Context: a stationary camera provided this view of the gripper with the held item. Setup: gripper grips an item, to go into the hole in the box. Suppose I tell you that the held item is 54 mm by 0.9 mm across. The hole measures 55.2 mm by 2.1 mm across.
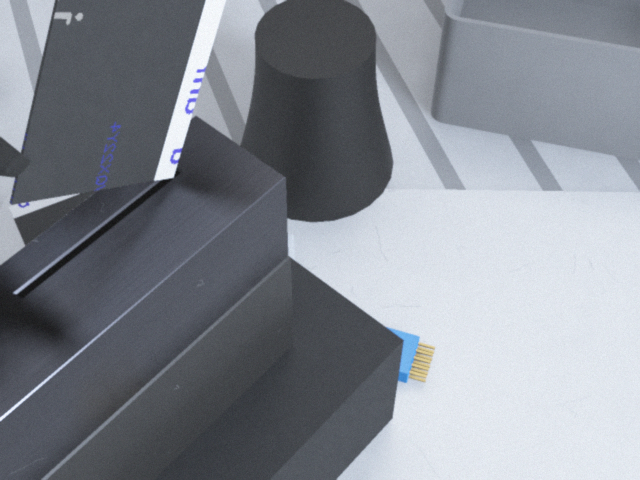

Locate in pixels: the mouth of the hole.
(102, 229)
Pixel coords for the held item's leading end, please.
(98, 189)
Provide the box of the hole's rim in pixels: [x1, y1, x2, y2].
[16, 168, 179, 296]
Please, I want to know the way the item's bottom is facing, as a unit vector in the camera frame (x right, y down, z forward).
[-0.32, 0.86, 0.40]
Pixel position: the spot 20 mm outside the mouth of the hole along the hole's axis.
(88, 180)
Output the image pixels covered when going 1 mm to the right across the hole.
3.9
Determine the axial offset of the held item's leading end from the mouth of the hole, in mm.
16.4 mm
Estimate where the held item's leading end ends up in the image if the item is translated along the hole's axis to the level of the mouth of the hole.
(109, 229)
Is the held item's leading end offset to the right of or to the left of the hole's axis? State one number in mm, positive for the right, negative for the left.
1.8
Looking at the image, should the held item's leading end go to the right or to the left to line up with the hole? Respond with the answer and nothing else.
left
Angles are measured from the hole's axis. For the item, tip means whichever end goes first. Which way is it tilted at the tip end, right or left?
left
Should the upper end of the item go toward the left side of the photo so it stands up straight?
Yes
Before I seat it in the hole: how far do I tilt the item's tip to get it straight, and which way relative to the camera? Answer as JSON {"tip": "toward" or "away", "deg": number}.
{"tip": "away", "deg": 21.4}
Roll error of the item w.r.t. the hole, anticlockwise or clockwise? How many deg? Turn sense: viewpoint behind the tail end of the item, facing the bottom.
clockwise, 0.1°
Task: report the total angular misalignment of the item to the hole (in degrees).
33.7°
